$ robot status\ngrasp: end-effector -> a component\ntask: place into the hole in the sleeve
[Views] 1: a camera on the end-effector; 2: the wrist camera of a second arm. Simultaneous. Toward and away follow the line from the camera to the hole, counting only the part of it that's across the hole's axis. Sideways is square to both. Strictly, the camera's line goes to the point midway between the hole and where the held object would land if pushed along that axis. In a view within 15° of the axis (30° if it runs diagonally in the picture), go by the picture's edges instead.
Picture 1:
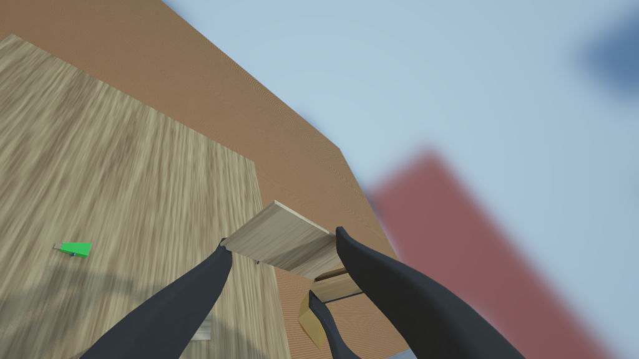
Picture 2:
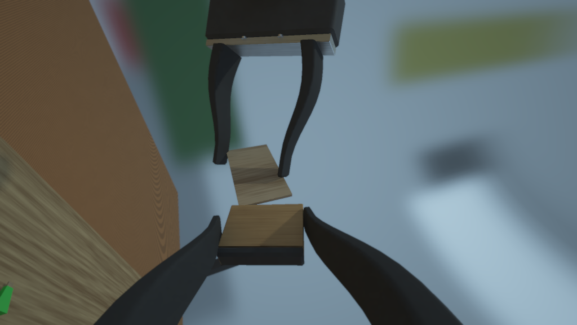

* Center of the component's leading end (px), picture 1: (334, 264)
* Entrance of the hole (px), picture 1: (341, 271)
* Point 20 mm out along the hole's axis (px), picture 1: (334, 259)
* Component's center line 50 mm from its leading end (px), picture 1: (284, 241)
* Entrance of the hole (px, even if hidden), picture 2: (267, 210)
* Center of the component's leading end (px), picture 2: (266, 201)
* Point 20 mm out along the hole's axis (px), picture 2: (270, 190)
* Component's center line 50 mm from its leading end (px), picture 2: (252, 163)
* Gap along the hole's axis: 10 mm
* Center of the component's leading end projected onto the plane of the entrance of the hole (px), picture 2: (264, 212)
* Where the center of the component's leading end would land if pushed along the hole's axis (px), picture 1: (337, 270)

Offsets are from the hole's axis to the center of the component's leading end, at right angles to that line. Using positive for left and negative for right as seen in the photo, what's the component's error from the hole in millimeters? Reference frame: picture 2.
+2 mm

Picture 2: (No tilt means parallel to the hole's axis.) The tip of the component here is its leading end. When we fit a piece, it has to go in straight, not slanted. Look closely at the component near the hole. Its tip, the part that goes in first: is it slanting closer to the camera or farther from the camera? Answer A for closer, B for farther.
A

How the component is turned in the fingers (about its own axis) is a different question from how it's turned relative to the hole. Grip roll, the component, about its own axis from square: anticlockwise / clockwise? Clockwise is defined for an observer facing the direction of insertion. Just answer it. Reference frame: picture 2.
Anticlockwise

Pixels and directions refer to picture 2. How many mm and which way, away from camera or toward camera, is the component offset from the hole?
2 mm away from the camera.

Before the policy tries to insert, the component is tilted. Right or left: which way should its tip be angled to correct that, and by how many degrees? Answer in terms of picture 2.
Left, 21 degrees

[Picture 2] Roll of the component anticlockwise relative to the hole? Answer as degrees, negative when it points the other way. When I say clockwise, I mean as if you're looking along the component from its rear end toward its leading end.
5

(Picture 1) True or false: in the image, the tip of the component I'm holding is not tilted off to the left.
True

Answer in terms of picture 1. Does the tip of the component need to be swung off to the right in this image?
No.

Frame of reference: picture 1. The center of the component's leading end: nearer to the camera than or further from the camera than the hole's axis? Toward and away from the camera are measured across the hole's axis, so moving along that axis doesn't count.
Further

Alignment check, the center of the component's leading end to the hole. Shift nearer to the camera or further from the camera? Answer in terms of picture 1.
Nearer
